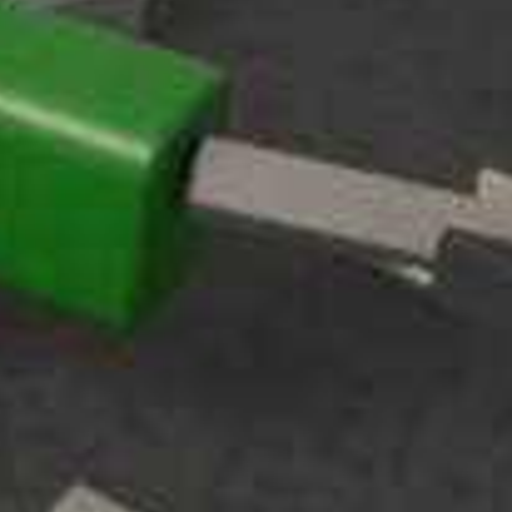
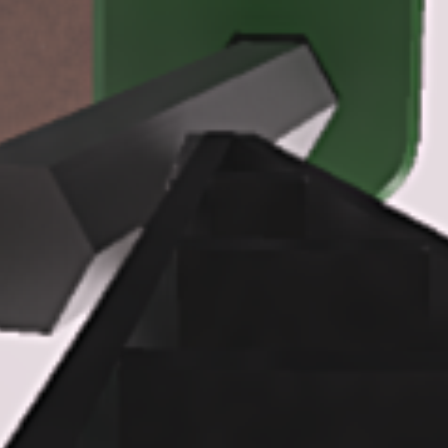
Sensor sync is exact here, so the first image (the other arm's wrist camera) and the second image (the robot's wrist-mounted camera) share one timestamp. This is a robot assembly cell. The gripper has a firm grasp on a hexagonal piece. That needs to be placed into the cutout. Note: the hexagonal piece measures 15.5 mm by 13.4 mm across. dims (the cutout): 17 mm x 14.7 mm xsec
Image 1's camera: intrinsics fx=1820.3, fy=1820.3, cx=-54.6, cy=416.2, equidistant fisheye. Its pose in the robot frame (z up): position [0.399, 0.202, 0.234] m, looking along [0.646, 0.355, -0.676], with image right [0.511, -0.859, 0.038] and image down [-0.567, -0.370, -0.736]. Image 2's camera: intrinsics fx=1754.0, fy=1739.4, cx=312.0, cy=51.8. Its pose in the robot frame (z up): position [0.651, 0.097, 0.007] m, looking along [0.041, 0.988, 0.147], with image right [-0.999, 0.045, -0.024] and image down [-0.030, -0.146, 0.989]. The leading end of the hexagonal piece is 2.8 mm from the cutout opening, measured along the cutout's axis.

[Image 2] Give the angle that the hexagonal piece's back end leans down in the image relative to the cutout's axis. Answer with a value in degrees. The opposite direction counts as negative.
-0.3

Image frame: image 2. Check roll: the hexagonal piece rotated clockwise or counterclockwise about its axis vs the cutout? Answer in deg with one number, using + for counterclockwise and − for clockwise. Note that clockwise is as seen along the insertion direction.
1.2
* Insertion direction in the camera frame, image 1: [-0.86, -0.37, 0.35]
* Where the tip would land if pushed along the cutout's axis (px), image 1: (184, 172)
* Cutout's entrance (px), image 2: (268, 94)
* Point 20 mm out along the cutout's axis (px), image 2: (255, 126)
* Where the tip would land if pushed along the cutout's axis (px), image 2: (275, 95)
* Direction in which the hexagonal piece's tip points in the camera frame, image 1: [-0.95, -0.23, 0.20]
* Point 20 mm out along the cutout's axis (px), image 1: (283, 206)

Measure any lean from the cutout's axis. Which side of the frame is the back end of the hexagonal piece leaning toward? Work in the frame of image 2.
Left

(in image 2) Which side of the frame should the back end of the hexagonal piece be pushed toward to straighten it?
Right
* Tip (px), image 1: (197, 177)
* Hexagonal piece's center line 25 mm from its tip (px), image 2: (202, 138)
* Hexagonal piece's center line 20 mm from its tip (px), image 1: (302, 200)
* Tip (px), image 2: (273, 99)
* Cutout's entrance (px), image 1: (185, 170)

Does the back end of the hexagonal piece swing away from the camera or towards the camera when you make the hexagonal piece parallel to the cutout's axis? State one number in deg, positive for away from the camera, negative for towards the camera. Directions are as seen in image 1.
-10.6

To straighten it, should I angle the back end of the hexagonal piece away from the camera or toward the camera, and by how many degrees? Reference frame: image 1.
Toward the camera, 10.6 degrees
